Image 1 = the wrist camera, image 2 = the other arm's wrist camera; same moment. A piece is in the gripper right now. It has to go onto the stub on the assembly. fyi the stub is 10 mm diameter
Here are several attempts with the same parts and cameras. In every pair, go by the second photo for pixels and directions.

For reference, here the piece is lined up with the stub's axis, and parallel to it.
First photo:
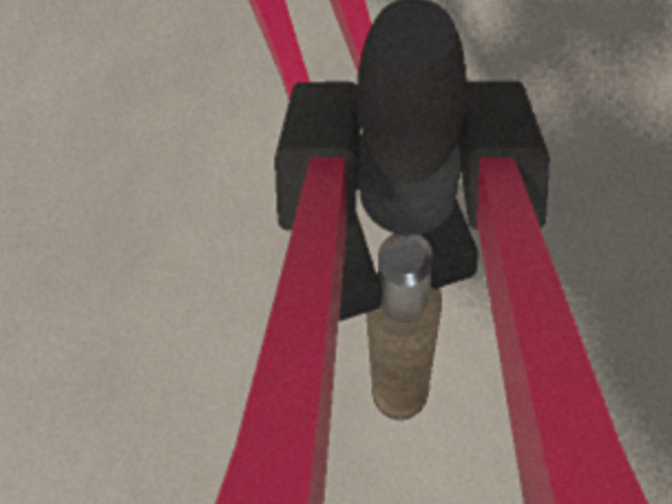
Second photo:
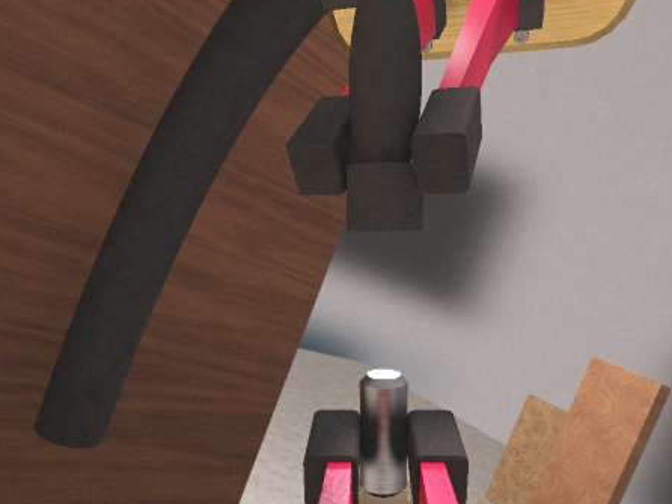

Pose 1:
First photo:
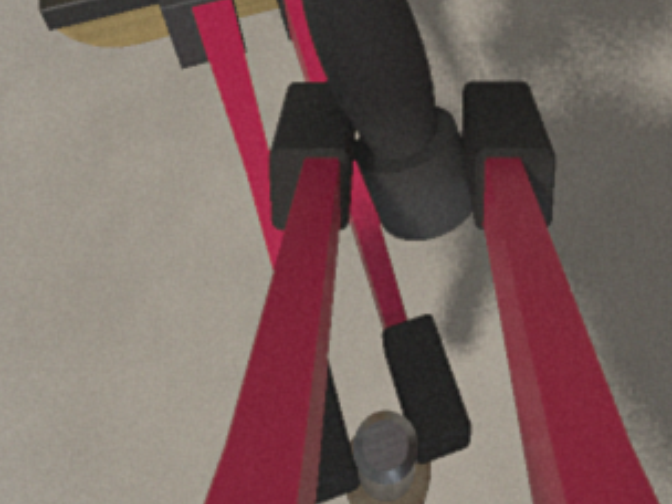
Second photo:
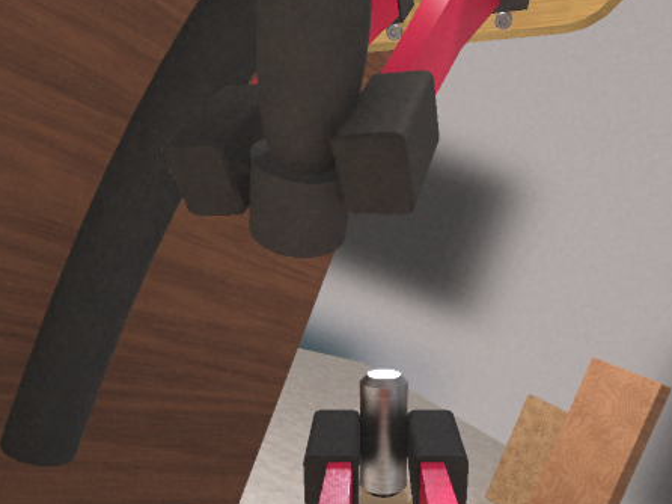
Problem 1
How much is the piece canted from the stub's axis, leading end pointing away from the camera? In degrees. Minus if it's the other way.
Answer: 31.7
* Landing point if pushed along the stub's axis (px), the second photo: (302, 410)
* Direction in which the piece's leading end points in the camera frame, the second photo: [-0.15, 0.73, 0.67]

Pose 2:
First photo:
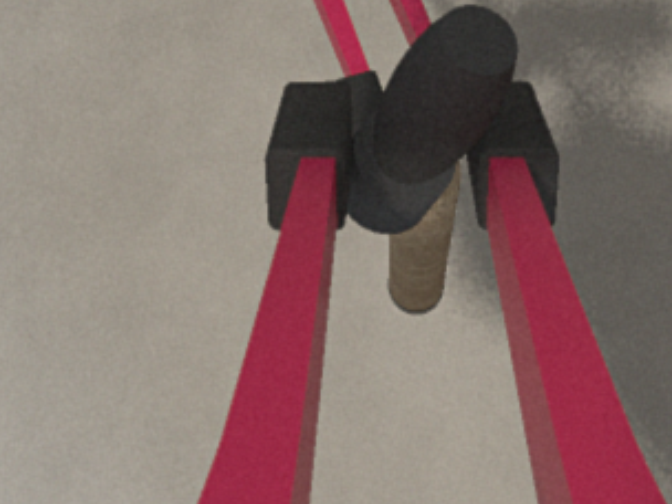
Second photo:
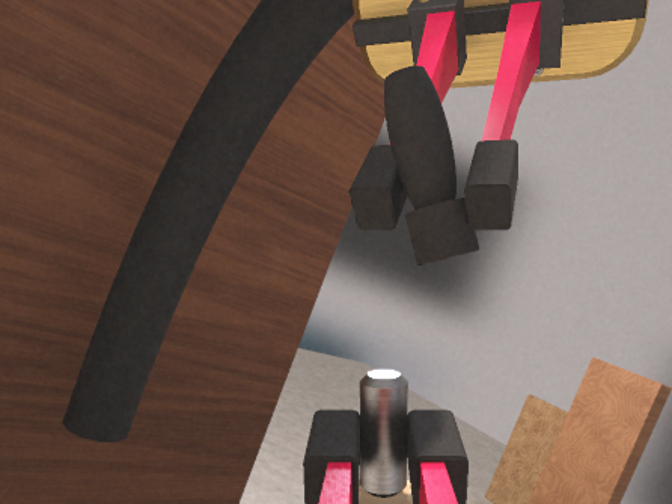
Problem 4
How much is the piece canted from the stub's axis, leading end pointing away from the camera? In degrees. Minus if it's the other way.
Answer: -3.4
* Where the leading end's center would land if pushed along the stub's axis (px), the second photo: (445, 351)
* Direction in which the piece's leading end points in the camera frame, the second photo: [0.25, 0.96, 0.11]

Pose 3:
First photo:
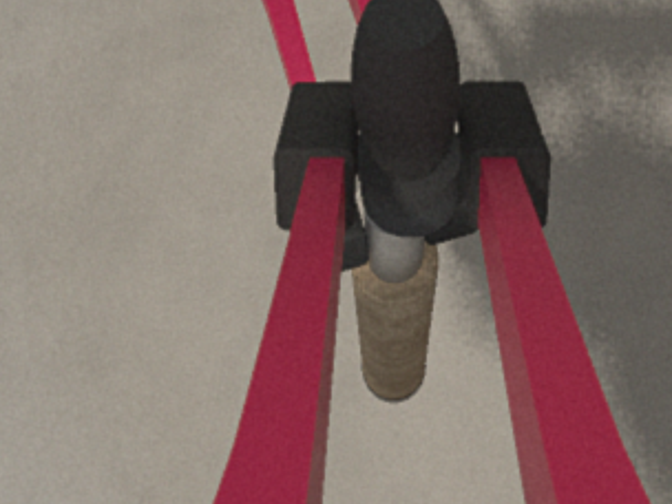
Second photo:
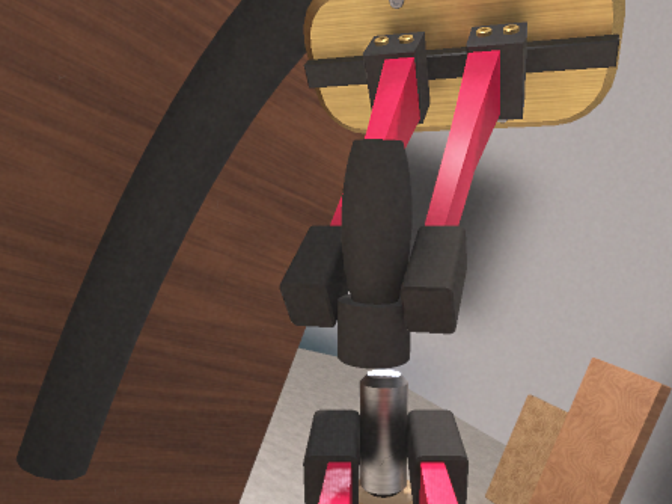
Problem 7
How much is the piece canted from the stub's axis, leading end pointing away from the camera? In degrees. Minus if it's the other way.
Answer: 3.5
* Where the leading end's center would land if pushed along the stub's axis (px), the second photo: (373, 373)
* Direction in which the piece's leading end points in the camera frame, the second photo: [-0.02, 0.97, 0.25]
